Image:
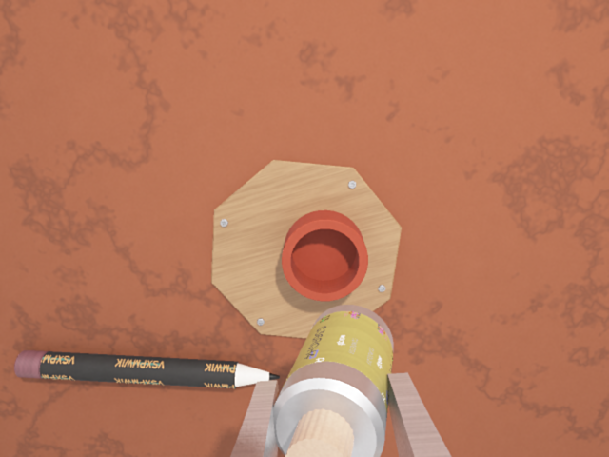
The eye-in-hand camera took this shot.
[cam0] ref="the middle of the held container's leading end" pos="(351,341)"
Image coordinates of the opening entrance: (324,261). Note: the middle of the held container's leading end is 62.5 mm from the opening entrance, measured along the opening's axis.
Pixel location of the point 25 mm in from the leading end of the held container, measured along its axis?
(341,375)
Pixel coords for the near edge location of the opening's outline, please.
(320,229)
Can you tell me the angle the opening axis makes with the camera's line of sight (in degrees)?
20
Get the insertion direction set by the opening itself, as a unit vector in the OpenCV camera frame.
[0.02, -0.28, 0.96]
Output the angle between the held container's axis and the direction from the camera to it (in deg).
28
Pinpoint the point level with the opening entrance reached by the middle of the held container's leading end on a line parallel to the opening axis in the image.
(341,278)
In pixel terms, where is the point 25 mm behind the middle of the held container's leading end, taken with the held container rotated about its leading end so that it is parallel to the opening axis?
(357,379)
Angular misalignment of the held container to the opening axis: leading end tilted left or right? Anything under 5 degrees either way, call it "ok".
right
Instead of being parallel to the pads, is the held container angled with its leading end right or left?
right
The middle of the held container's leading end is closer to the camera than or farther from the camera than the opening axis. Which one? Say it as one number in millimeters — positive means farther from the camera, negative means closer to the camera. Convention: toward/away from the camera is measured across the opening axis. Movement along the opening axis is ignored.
+10
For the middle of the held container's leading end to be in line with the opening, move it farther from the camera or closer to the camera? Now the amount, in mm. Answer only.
10 mm closer
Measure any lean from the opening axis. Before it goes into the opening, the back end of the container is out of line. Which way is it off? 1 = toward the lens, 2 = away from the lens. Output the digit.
1
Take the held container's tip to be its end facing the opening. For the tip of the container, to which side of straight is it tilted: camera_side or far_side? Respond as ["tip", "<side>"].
["tip", "far_side"]
